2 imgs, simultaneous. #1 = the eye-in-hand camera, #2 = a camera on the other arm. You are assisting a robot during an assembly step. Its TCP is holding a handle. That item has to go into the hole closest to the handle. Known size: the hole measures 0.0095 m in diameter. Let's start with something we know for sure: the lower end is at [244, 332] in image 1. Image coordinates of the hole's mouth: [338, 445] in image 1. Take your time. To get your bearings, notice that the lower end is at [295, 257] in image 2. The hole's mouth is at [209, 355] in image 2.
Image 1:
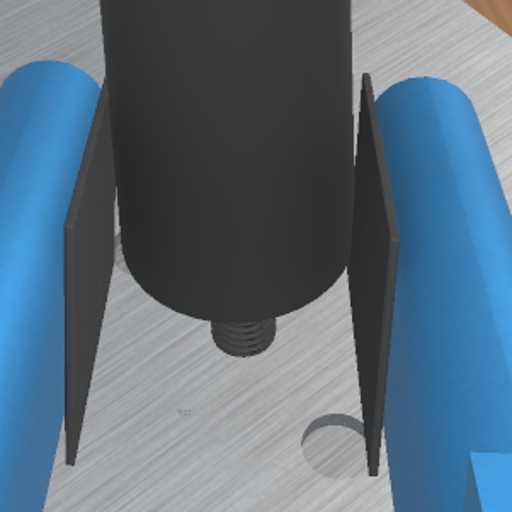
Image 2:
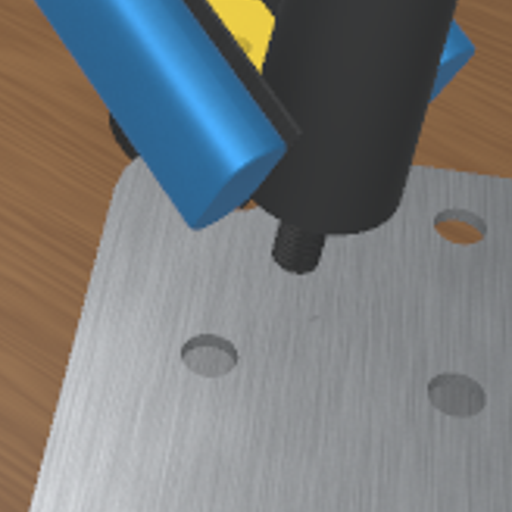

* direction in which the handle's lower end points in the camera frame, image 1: [0.02, 0.73, 0.68]
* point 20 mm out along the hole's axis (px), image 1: [351, 360]
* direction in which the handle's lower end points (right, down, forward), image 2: [-0.13, 0.79, 0.60]
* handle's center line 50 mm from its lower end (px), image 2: [364, 14]
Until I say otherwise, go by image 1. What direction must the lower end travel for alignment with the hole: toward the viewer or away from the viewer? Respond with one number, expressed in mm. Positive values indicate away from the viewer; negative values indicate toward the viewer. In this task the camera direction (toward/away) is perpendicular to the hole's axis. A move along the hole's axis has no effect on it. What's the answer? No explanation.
-3.2
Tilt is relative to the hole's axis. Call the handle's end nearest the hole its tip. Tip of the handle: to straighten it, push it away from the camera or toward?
Away
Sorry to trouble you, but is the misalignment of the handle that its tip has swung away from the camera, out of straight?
No
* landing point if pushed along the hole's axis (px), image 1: [239, 412]
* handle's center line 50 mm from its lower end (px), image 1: [226, 13]
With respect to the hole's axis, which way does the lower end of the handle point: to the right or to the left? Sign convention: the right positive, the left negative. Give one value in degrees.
4
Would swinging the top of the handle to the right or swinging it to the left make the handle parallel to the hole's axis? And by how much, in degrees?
right, 4°
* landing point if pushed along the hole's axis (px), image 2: [284, 337]
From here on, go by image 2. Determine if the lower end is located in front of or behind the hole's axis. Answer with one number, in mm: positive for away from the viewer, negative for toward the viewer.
6.4
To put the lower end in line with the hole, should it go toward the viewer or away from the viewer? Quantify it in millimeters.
toward, 6.4 mm
